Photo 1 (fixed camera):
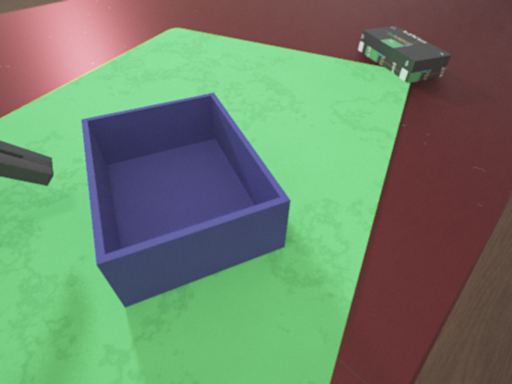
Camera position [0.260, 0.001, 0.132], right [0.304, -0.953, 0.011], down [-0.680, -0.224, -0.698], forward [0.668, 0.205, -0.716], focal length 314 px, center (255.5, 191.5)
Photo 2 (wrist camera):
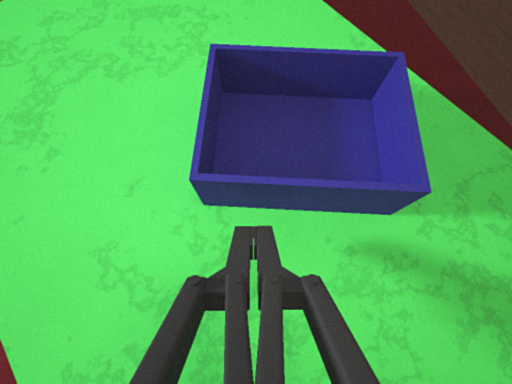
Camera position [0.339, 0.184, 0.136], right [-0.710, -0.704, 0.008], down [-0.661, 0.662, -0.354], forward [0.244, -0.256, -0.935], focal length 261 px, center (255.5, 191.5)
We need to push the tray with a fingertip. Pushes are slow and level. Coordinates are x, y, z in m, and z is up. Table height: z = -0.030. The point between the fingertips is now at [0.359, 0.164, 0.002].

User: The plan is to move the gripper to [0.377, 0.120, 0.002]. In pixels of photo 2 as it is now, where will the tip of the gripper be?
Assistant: [285, 157]

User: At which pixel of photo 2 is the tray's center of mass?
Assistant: [300, 135]

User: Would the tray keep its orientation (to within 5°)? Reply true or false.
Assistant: true
